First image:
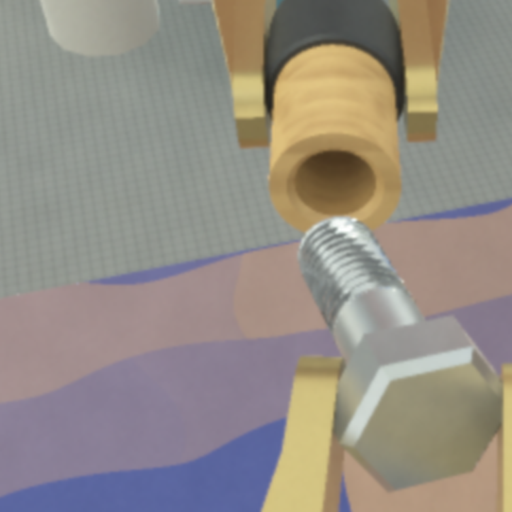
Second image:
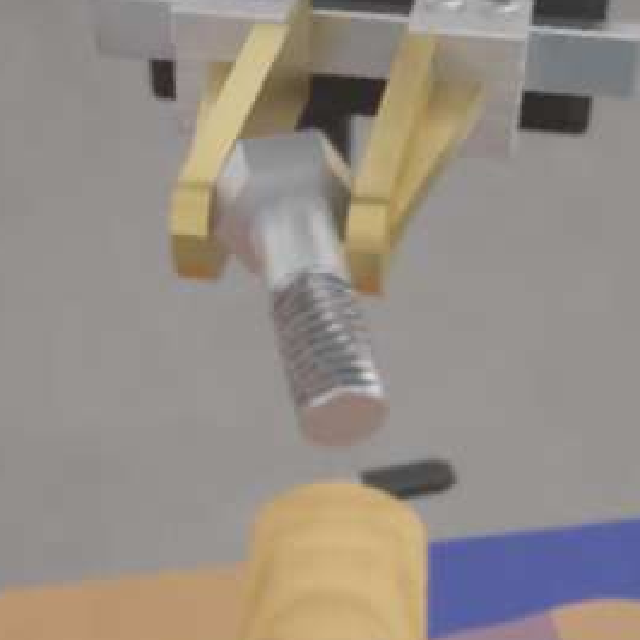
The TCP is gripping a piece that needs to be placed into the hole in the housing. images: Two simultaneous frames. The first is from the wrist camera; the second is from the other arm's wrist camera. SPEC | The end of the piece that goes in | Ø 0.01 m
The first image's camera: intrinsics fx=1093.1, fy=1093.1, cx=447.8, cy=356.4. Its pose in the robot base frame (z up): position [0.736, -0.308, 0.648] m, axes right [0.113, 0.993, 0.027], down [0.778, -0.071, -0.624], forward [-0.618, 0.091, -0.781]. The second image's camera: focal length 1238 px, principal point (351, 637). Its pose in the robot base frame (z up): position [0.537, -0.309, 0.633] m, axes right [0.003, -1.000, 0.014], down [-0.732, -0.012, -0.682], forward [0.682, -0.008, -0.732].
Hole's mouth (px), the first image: (335, 188)
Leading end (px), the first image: (336, 251)
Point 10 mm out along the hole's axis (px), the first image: (335, 236)
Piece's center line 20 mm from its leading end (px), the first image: (384, 339)
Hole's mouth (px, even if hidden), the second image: (339, 544)
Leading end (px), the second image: (344, 420)
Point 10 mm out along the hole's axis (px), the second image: (343, 472)
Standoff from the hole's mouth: 15.4 mm
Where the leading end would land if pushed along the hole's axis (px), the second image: (337, 528)
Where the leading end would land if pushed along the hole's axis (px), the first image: (335, 174)
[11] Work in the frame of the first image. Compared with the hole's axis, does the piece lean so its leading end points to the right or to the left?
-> Left
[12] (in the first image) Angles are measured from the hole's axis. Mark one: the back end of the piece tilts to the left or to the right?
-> right
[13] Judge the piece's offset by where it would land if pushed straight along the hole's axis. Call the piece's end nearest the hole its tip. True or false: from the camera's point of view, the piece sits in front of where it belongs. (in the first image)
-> True
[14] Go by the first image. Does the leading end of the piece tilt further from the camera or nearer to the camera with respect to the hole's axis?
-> Further
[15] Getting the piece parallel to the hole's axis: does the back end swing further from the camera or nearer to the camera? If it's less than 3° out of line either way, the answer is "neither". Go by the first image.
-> Further
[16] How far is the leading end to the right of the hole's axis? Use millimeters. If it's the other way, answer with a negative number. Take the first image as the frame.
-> 0.0
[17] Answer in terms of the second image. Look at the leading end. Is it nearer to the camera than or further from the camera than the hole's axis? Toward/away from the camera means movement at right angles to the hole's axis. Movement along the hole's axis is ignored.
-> Nearer
